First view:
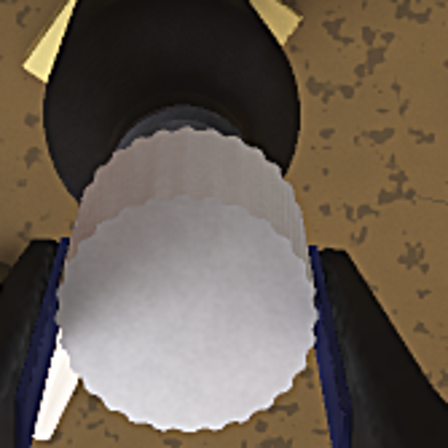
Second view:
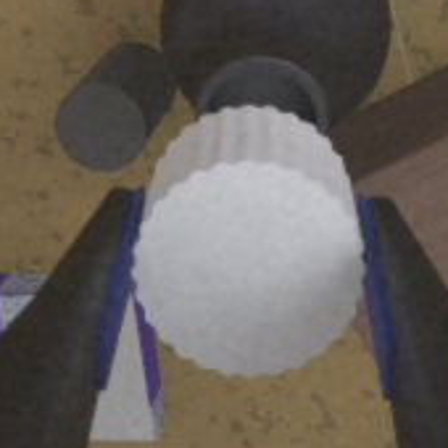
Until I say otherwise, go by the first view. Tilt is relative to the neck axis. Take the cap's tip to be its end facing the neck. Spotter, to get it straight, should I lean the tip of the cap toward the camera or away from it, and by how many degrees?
Away from the camera, 6.0°
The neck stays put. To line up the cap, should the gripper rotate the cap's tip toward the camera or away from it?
Rotate the tip 6.0° away from the camera.
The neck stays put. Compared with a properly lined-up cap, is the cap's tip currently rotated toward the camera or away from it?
The tip is rotated 6.0° toward the camera.
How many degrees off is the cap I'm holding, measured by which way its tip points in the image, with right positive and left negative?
4.5°
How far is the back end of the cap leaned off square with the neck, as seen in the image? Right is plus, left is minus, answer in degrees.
-4.5°
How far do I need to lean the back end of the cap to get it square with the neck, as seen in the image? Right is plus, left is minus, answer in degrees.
4.5°
